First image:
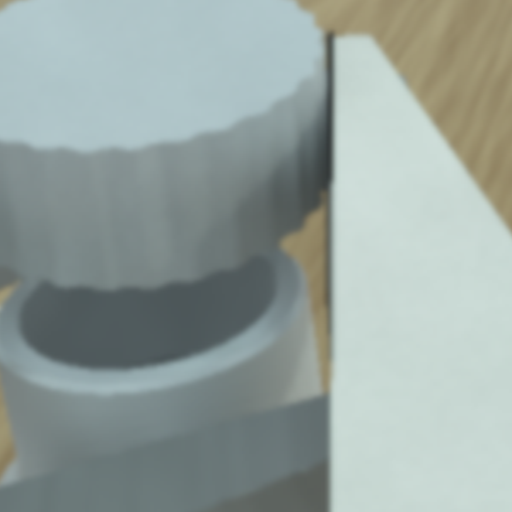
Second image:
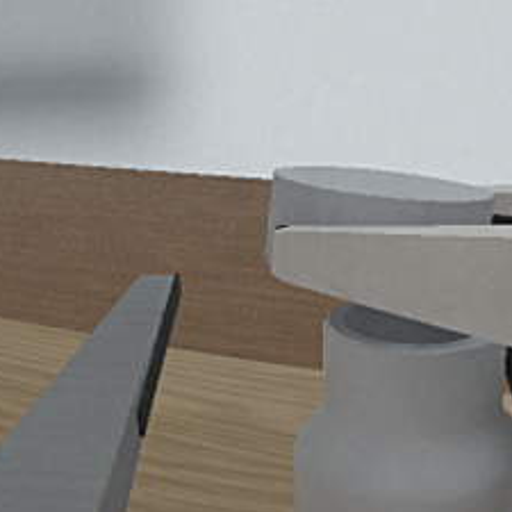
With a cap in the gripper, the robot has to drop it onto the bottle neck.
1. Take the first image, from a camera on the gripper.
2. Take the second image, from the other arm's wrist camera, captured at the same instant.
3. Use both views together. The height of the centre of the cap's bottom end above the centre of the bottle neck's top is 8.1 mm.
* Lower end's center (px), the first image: [145, 182]
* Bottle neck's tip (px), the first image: [148, 298]
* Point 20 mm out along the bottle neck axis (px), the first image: [110, 87]
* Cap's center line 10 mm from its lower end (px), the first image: [132, 82]
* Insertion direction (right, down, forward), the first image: [0.12, 0.91, 0.39]
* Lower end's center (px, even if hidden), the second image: [374, 266]
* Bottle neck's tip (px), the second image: [416, 318]
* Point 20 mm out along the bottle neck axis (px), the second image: [418, 189]
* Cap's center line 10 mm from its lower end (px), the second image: [381, 201]
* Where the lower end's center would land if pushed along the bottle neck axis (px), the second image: [373, 317]
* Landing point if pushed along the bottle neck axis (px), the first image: [159, 262]
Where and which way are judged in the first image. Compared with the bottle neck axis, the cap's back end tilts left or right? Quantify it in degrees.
Right, 2°
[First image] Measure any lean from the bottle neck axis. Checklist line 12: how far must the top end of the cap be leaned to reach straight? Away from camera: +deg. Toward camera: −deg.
6°
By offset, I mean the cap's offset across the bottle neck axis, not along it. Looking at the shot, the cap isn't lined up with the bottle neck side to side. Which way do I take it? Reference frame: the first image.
Left
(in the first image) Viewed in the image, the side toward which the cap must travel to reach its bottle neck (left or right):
Left
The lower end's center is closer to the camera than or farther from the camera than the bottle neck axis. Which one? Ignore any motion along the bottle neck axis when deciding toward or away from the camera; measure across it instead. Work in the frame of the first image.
Farther
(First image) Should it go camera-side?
Yes.
